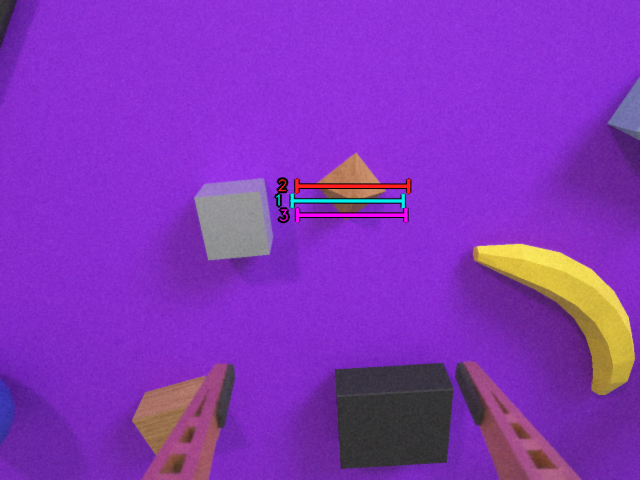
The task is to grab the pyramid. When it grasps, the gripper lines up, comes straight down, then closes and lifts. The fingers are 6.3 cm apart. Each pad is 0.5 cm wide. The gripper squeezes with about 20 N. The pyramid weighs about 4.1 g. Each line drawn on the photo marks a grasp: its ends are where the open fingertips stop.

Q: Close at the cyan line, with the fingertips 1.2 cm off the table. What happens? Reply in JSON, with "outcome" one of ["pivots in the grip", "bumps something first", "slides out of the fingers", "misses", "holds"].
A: {"outcome": "slides out of the fingers"}
